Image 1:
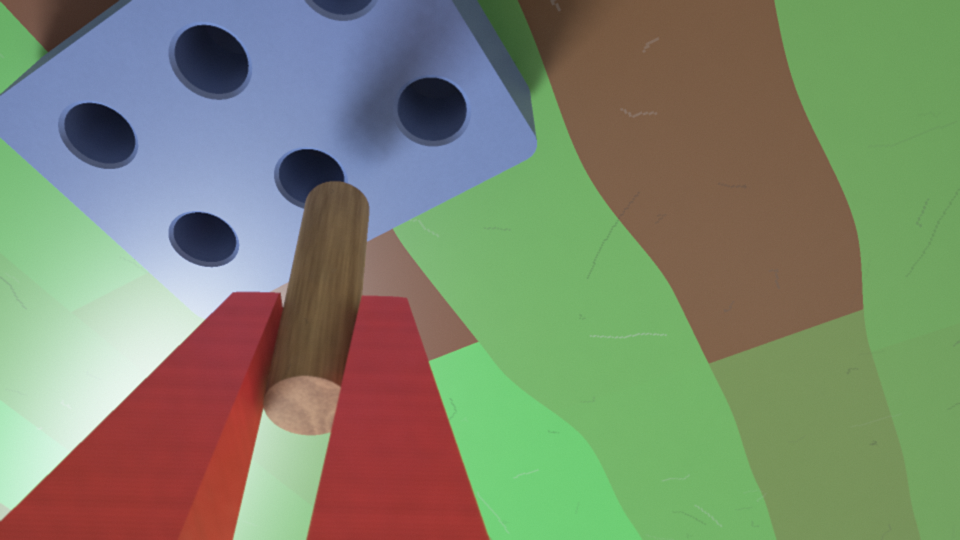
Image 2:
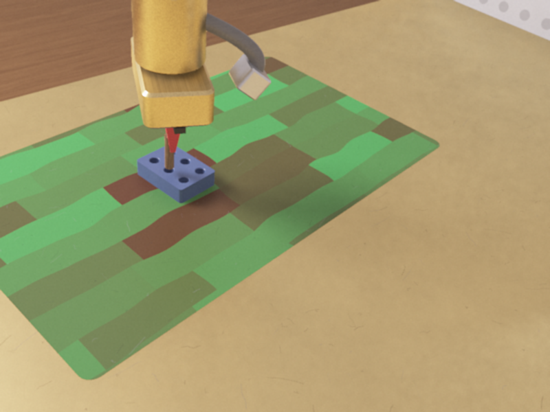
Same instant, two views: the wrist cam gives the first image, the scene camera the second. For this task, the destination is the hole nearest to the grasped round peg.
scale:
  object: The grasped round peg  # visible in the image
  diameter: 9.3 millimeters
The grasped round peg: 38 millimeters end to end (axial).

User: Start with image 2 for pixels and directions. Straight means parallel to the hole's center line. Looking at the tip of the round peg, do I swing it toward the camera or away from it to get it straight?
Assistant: Toward

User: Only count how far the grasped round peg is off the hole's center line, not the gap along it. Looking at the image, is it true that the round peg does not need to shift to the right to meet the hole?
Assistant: Yes

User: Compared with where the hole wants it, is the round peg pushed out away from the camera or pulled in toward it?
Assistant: Pulled in

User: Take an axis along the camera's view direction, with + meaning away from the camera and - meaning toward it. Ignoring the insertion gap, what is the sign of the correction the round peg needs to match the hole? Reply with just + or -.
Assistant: +

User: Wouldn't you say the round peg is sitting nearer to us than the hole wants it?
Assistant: Yes
